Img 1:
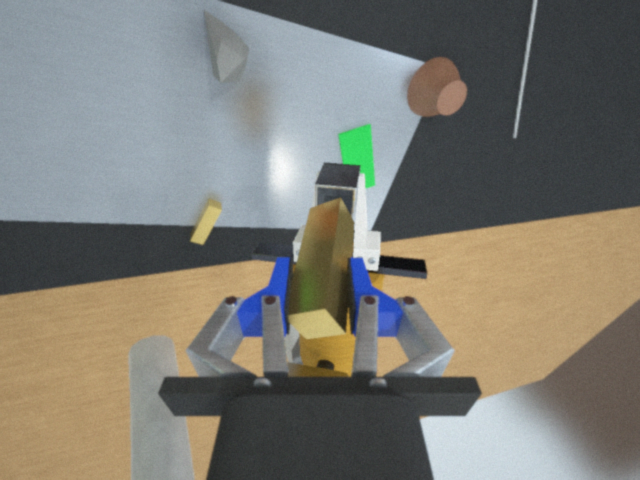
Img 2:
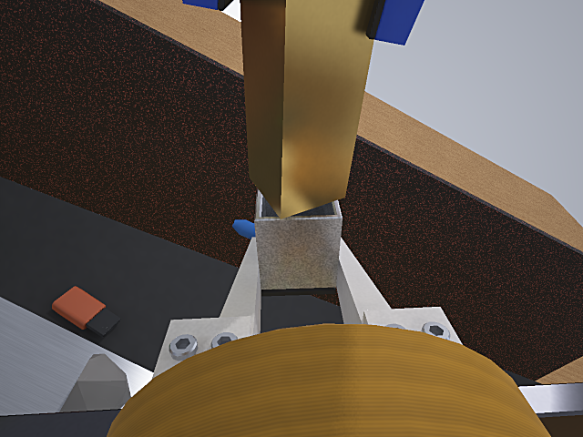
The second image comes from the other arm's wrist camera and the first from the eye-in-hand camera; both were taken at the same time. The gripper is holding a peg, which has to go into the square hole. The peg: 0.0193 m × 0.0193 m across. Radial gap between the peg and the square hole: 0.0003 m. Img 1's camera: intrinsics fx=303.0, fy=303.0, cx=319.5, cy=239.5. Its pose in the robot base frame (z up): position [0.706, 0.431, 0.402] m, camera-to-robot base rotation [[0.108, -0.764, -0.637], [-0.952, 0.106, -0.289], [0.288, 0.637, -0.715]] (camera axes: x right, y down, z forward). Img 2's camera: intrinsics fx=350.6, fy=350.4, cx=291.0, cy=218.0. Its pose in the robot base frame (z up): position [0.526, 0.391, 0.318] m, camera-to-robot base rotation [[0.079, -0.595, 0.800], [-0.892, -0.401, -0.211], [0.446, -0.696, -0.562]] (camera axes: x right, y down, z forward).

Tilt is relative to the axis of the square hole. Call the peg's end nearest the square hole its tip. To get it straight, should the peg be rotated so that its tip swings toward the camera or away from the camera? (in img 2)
Toward the camera
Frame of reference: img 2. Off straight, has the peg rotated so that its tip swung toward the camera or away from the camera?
Away from the camera
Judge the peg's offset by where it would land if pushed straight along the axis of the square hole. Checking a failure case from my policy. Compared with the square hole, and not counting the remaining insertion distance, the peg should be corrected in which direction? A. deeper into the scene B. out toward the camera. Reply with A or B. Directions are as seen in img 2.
A
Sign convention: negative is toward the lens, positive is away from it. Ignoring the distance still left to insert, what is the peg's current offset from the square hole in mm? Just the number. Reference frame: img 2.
-4
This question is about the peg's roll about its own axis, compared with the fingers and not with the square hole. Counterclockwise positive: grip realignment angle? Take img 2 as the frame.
-28°
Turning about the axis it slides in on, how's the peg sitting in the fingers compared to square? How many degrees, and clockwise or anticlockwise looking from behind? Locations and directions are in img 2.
28 degrees anticlockwise
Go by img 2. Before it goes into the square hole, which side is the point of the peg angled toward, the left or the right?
It's angled toward the left.
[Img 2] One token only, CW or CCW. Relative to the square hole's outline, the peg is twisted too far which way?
CCW
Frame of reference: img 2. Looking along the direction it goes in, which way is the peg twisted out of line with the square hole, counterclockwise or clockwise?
It's twisted 27° counterclockwise out of line.
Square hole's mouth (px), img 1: [334, 204]
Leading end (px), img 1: [332, 215]
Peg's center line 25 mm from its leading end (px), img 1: [327, 246]
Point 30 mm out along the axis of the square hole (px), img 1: [326, 236]
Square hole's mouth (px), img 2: [296, 194]
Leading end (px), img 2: [295, 187]
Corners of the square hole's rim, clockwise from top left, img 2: [263, 178], [326, 176], [334, 213], [261, 215]
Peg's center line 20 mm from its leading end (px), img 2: [299, 119]
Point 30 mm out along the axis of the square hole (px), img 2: [295, 89]
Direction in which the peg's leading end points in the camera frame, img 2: [-0.04, 0.73, 0.68]
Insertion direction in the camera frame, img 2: [0.01, 0.80, 0.60]
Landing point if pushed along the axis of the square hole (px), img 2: [295, 202]
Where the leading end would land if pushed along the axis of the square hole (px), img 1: [333, 210]
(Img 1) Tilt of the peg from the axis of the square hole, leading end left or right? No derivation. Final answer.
Left
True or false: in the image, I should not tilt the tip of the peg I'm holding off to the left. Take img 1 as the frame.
True
